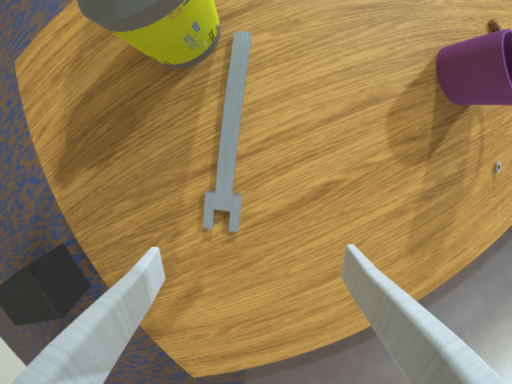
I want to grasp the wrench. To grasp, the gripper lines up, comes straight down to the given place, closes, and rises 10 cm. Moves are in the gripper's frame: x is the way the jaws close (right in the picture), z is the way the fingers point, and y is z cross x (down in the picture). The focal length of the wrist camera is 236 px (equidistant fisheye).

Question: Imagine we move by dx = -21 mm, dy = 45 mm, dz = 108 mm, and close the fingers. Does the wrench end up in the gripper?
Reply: No.
